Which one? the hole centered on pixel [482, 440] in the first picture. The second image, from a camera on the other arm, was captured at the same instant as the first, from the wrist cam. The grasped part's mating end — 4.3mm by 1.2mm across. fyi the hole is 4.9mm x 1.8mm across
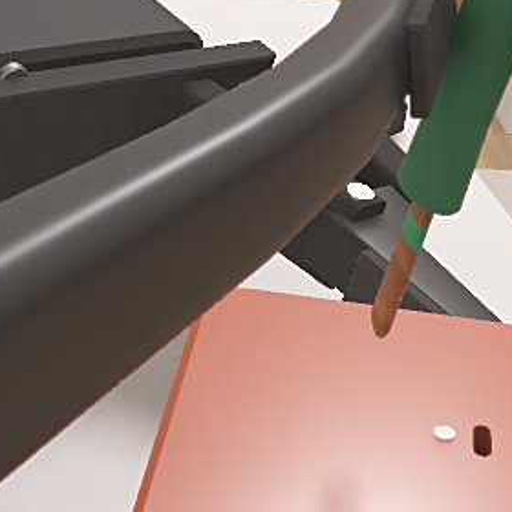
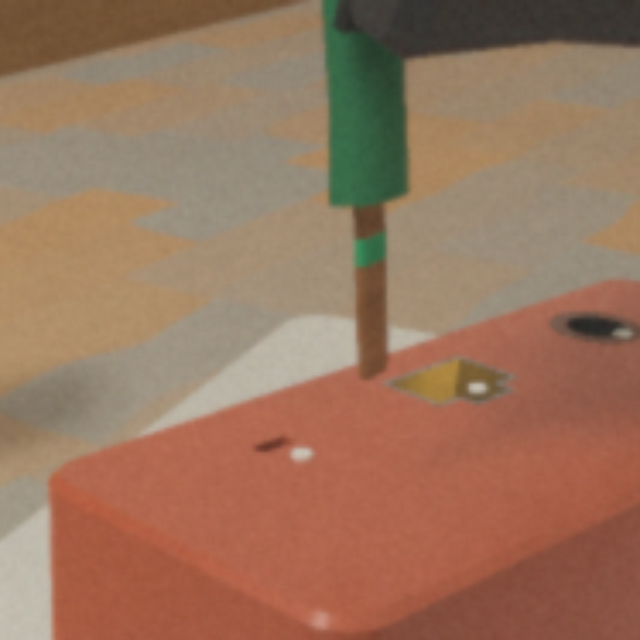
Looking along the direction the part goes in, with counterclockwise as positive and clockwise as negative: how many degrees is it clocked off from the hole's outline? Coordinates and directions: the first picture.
12.3°
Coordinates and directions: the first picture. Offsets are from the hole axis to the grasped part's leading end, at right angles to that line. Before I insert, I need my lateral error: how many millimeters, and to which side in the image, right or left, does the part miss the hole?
11.7 mm, left
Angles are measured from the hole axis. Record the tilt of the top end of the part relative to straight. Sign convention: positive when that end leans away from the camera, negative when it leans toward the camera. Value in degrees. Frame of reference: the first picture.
2.0°
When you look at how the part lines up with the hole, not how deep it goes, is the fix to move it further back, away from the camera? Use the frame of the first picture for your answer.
Yes
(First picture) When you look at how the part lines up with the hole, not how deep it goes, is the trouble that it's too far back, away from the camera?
No
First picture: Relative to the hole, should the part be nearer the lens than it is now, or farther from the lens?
Farther
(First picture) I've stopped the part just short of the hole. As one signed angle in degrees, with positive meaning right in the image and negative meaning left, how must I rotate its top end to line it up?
-8.5°
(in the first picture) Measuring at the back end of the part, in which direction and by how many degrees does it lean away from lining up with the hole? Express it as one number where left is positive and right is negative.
-8.5°
